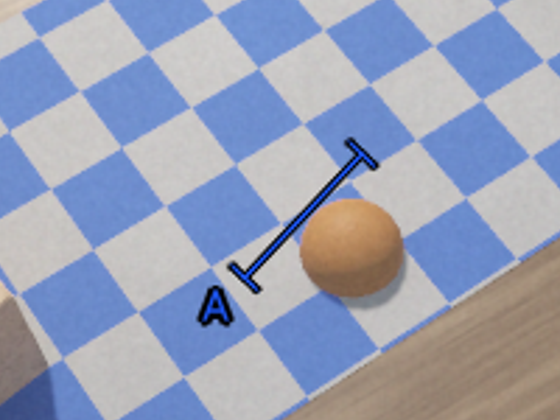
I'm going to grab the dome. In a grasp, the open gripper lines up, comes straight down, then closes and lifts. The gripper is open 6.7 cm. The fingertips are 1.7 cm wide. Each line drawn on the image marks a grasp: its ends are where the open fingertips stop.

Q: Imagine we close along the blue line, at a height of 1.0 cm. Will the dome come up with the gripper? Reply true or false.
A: false
